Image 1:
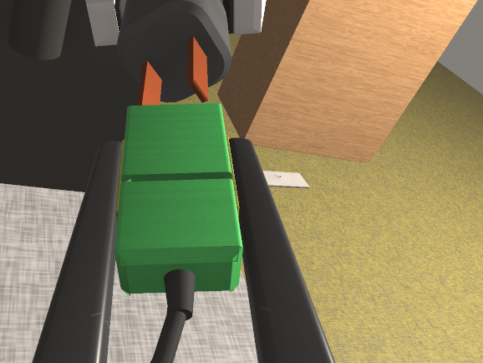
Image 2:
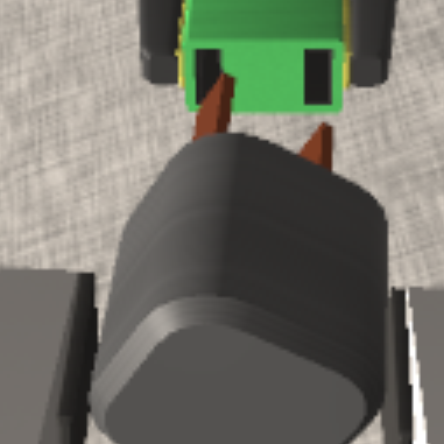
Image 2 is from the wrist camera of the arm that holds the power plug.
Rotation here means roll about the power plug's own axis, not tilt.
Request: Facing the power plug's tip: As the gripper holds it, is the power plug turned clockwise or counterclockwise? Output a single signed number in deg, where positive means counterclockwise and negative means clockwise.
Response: 27.2
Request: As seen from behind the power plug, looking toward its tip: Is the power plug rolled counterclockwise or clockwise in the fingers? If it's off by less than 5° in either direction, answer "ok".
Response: clockwise
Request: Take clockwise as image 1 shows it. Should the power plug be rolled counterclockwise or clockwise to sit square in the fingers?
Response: clockwise
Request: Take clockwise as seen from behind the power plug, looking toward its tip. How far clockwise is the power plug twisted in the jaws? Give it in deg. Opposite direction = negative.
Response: 27.2
